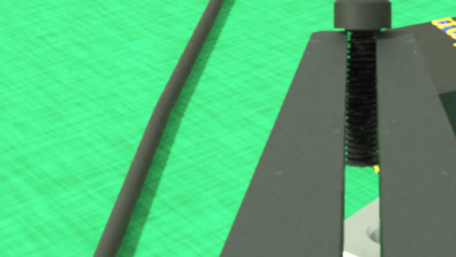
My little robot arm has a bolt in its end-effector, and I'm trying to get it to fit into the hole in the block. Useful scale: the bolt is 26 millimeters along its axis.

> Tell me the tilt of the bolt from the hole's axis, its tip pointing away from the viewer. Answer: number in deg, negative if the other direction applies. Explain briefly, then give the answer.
If it were straight, the bolt would be seen about 61° from end-on
It's seen about 80° from end-on
Its top leans 80 - 61 = 19° away from the viewer, so its tip points toward the viewer
Answer: -19

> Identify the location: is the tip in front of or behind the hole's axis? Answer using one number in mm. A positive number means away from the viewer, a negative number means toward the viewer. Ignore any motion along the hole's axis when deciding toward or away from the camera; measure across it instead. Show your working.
Tip at [362, 164], hole at [390, 232]
Gap along the axis ≈ 11.0 mm
Pushed straight in, it lands at [362, 223]
Its miss has a component of 8.7 px away from the viewer
Scale that way ≈ 3.31 px/mm
Offset = 8.7 / 3.31 = 2.6 mm
Answer: 2.6
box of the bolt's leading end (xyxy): [344, 161, 380, 167]
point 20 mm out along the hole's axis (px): [391, 121]
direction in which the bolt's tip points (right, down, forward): [0.00, 1.00, 0.08]
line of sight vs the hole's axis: 58 deg
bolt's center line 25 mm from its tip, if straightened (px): [361, 19]
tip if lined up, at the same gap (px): [391, 172]
